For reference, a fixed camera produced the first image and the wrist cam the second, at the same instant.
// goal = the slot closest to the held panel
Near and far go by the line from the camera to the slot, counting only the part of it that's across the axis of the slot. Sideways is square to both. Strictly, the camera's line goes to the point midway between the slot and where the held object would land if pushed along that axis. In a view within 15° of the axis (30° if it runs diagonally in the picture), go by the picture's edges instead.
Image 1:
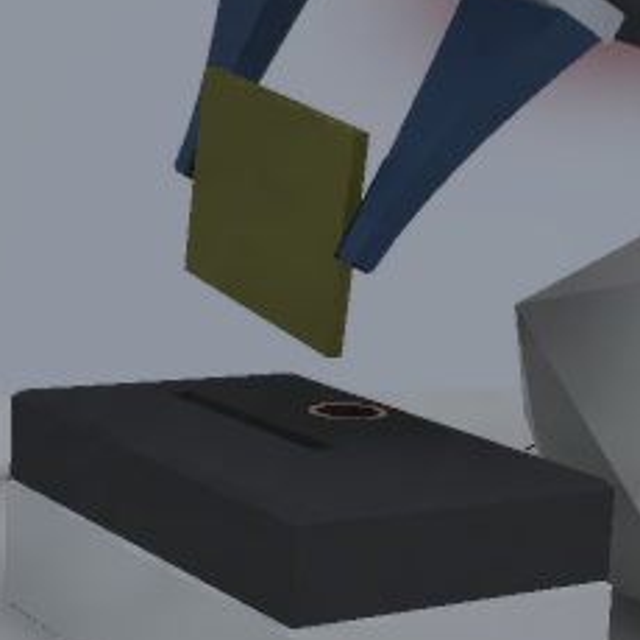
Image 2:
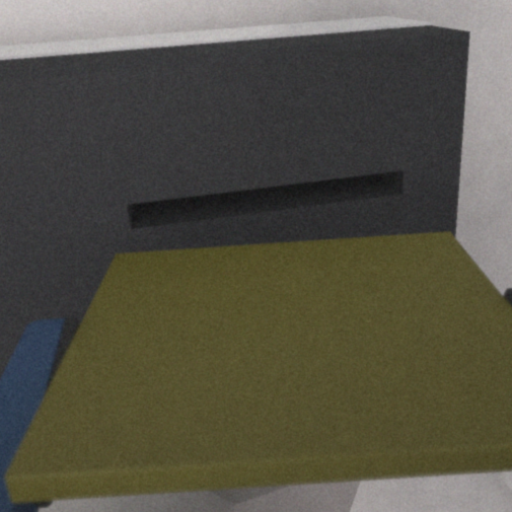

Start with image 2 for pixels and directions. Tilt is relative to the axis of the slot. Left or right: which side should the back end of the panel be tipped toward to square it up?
Right
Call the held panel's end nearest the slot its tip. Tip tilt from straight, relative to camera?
4° away from the camera.
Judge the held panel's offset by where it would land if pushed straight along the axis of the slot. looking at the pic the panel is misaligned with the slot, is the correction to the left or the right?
to the right
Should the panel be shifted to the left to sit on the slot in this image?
No
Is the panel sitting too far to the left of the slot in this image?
Yes
